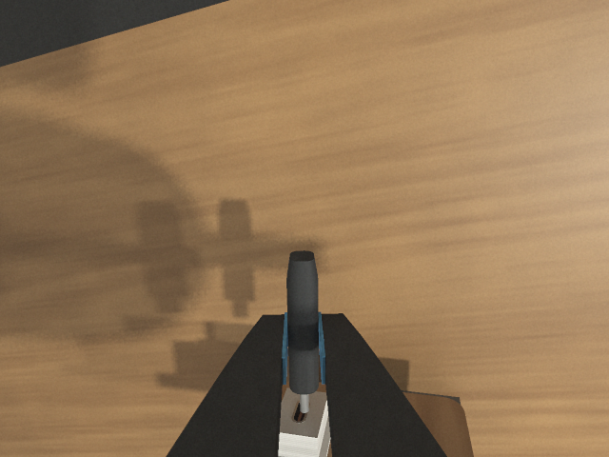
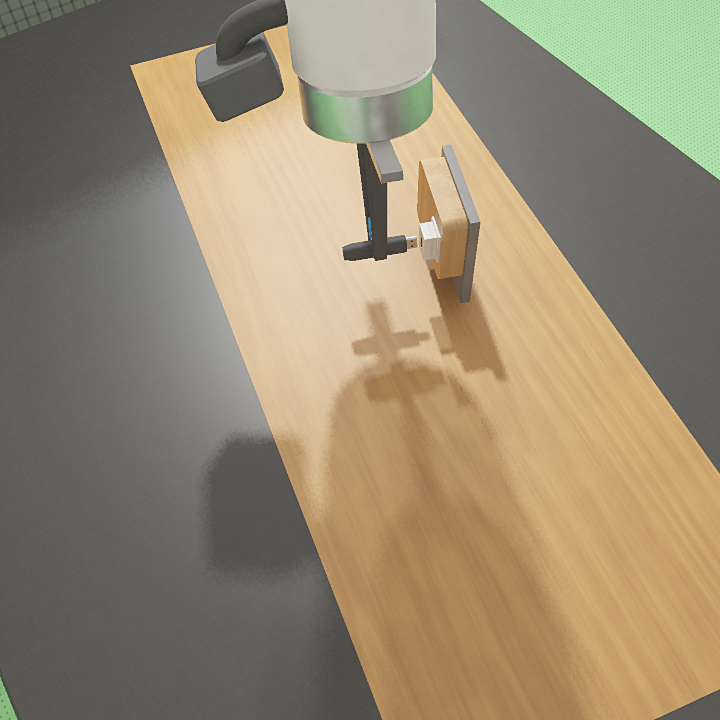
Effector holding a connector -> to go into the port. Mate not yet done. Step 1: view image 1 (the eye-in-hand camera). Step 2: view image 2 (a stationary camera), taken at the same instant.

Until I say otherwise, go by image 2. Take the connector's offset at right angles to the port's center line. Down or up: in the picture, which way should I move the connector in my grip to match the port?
down
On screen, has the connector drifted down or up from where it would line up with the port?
Up
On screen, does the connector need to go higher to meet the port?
No
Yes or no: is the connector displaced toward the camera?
No
